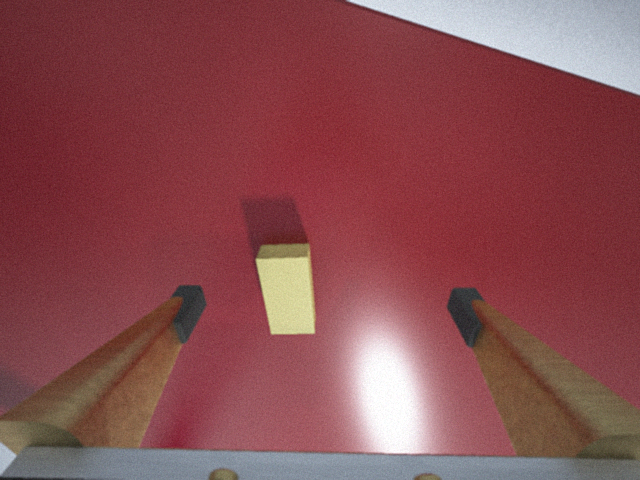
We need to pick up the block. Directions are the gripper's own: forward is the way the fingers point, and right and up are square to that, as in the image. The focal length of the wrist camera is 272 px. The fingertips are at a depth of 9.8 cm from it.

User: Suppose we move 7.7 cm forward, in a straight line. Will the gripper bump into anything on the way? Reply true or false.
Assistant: false
